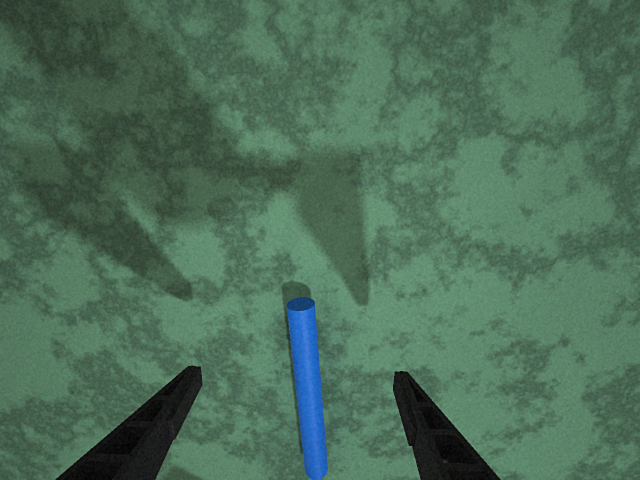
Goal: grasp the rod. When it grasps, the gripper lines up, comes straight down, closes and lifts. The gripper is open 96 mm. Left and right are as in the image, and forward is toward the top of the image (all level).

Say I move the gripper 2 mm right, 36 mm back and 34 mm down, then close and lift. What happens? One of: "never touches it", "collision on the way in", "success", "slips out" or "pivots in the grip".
success

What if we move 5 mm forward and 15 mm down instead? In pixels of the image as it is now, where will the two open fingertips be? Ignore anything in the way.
[211, 348] and [388, 353]

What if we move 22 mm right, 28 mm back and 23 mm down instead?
[257, 386] and [417, 390]

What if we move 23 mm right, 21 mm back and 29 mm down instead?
[260, 369] and [417, 373]
